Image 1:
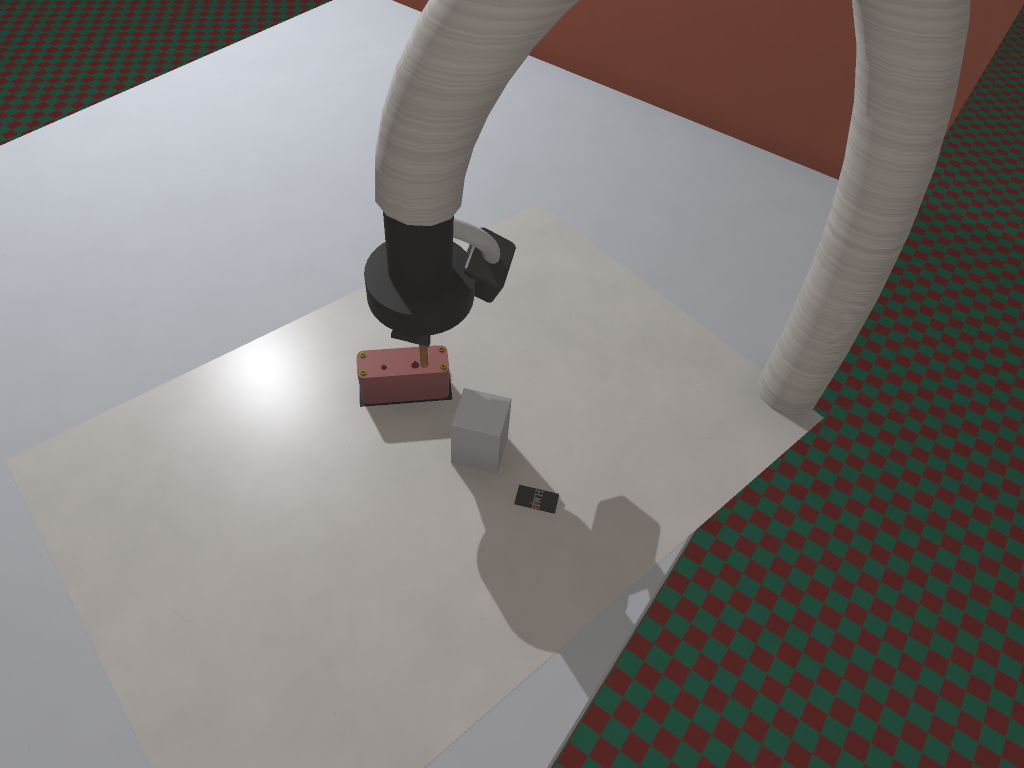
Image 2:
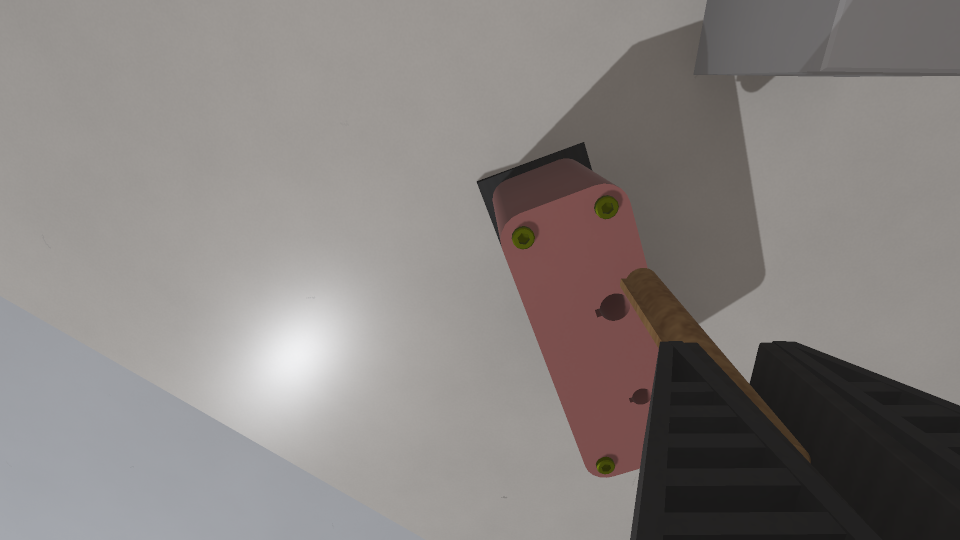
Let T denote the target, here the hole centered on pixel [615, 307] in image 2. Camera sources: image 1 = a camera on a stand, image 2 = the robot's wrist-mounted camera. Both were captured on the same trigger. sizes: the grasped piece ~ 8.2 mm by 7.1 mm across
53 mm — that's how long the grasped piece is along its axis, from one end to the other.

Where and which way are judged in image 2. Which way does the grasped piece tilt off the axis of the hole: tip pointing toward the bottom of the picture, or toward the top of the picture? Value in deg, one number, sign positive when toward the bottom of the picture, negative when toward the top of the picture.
-1
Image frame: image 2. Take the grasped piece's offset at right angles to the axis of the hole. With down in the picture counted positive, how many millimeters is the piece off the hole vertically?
-10 mm
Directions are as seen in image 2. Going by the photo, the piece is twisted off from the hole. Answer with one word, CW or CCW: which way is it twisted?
CW
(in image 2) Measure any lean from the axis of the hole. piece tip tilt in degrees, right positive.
3
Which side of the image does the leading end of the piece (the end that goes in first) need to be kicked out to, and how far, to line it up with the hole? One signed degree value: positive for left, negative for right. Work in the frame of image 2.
3°
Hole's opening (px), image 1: [415, 365]
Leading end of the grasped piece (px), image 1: [424, 365]
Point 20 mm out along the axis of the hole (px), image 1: [414, 352]
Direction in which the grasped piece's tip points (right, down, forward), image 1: [-0.06, 0.59, 0.80]
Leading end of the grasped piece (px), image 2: [641, 282]
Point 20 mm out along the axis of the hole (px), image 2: [643, 349]
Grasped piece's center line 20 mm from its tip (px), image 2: [673, 326]
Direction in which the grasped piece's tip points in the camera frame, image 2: [0.03, -0.38, 0.92]
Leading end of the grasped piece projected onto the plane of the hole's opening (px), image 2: [630, 270]
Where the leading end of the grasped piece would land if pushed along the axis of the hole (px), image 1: [424, 369]
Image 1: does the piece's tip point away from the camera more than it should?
no
